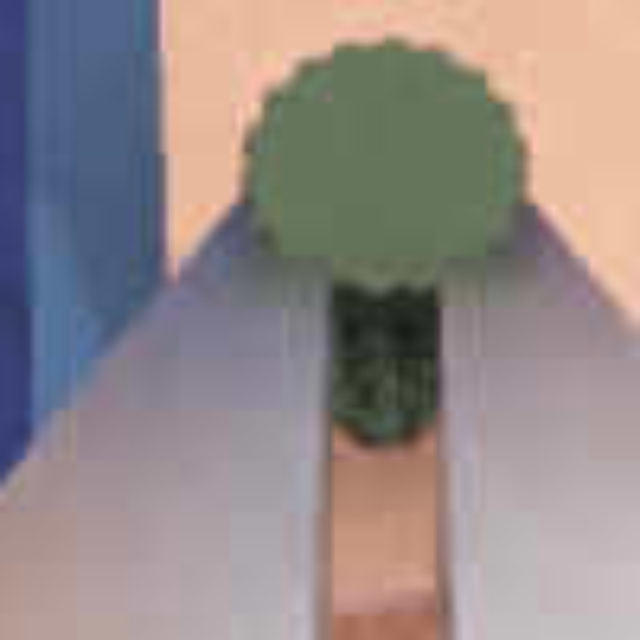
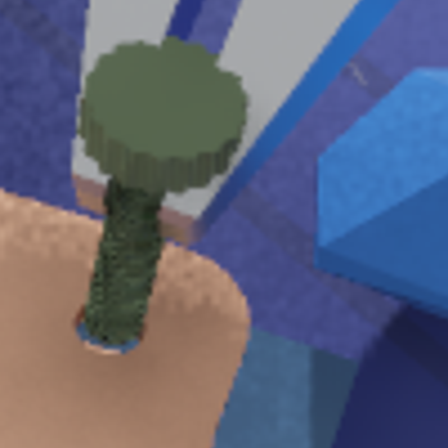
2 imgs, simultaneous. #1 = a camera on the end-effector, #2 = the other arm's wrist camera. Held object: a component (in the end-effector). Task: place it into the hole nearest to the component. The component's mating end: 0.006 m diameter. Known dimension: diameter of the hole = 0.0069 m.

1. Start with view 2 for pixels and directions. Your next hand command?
It's lined up and straight, so slide it straight in.
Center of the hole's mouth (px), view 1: (386, 401)
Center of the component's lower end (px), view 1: (384, 406)
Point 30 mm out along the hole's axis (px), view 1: (383, 178)
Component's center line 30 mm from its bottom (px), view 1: (385, 184)
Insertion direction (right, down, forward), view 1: [0.01, 0.42, 0.91]
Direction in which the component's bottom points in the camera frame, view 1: [0.00, 0.42, 0.91]
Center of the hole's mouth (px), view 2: (109, 325)
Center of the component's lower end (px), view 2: (112, 322)
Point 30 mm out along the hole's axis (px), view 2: (161, 119)
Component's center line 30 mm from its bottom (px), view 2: (162, 115)
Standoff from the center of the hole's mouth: 0.2 mm
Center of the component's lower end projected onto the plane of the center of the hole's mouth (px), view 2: (112, 323)
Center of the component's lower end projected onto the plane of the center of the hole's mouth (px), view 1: (384, 407)
